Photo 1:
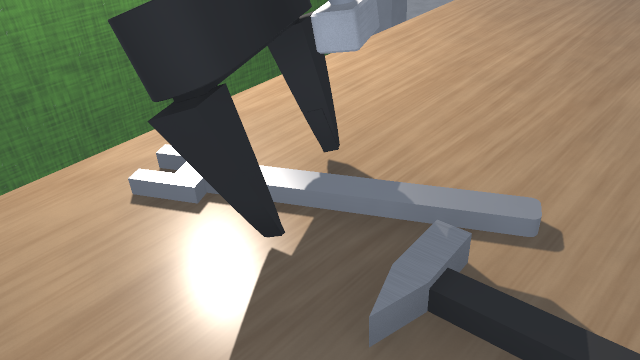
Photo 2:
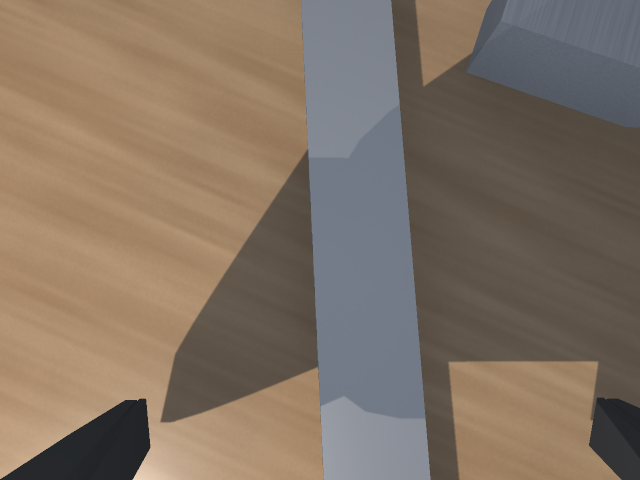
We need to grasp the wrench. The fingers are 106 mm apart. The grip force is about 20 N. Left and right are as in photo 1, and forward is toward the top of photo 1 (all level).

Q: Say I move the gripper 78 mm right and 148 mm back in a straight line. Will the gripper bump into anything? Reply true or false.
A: true
